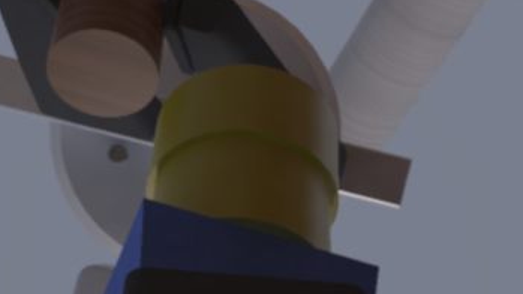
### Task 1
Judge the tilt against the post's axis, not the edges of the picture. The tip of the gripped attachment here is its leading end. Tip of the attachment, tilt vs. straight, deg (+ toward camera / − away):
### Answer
-2°
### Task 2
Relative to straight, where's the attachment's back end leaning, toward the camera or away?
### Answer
It's leaning toward the camera.
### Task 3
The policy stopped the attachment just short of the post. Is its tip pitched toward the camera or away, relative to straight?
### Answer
Its tip is pitched away from the camera.
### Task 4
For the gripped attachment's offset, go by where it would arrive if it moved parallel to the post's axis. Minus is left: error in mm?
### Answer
15.4 mm
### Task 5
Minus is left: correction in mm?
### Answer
-15.4 mm
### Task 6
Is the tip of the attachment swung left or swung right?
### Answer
It's swung right.
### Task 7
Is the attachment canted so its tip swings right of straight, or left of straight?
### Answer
Right
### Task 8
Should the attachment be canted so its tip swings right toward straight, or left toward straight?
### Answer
Left
